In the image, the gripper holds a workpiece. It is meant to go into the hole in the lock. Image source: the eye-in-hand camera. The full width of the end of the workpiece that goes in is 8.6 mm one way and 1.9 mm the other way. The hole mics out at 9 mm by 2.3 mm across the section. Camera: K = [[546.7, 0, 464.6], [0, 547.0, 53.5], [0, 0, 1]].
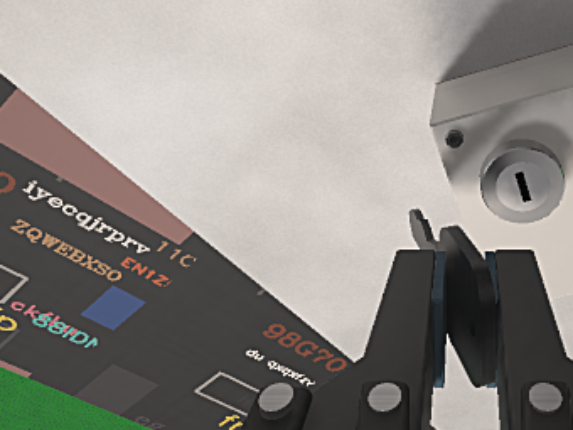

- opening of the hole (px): [523, 186]
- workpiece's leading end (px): [412, 215]
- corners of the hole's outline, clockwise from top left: [514, 173], [522, 171], [531, 200], [523, 202]
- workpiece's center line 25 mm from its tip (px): [440, 260]
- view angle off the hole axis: 29°
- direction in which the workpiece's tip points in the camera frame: [-0.34, -0.13, 0.93]
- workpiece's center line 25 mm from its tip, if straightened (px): [402, 276]
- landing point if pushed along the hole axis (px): [413, 212]
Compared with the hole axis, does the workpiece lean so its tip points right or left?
left
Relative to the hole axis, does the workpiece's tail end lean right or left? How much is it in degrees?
20° right
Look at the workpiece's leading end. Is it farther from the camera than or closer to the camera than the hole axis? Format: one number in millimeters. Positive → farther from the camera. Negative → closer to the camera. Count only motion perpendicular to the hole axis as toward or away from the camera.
7
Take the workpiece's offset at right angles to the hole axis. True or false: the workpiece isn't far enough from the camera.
False
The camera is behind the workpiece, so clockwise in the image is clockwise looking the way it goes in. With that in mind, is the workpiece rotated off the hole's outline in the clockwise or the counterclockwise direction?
It's rotated off in the clockwise direction.
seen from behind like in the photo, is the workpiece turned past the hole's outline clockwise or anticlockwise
clockwise
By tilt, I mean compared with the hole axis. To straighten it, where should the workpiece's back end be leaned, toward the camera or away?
It should be leaned away from the camera.
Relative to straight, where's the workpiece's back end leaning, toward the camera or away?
It's leaning toward the camera.
